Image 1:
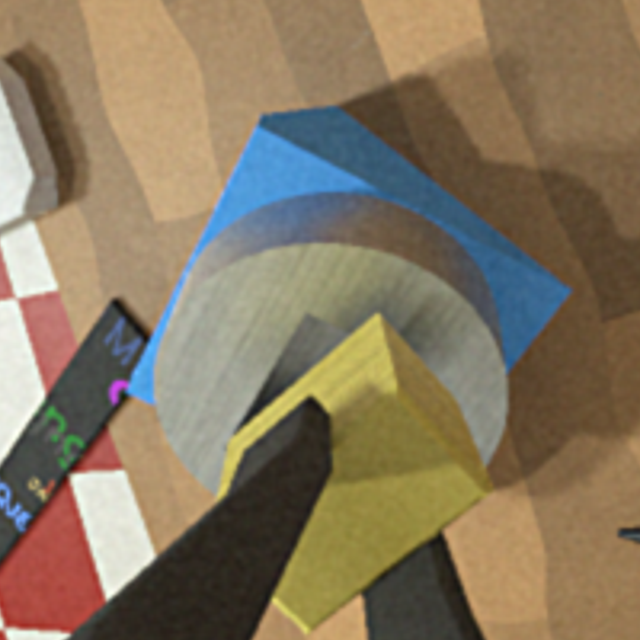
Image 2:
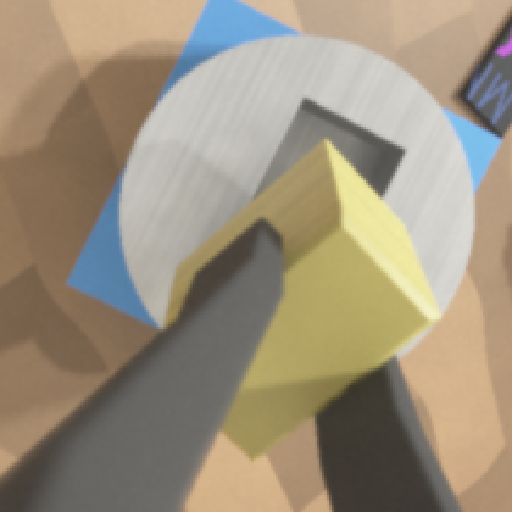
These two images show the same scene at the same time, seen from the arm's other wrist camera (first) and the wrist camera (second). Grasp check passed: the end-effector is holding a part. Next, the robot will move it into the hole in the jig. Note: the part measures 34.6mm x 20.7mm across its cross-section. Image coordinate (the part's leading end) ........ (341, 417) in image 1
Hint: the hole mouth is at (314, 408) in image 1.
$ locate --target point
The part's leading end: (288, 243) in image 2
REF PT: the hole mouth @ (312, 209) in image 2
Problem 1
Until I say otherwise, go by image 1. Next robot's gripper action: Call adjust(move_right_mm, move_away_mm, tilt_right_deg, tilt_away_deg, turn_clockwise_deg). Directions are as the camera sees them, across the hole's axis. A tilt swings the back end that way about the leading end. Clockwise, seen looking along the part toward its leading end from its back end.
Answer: adjust(-5.0, 6.1, -3, 16, -20)
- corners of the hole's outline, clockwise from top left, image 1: (306, 312), (413, 364), (322, 493), (224, 449)
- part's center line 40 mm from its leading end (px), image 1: (350, 517)
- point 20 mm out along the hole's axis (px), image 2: (329, 214)
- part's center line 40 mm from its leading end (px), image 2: (296, 345)
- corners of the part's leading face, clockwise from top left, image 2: (185, 264), (324, 146), (393, 222), (255, 334)
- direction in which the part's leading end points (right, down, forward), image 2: [0.02, -0.34, 0.94]
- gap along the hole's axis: 10 mm
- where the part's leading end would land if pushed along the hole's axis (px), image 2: (282, 239)
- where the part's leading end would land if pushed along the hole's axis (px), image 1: (344, 385)
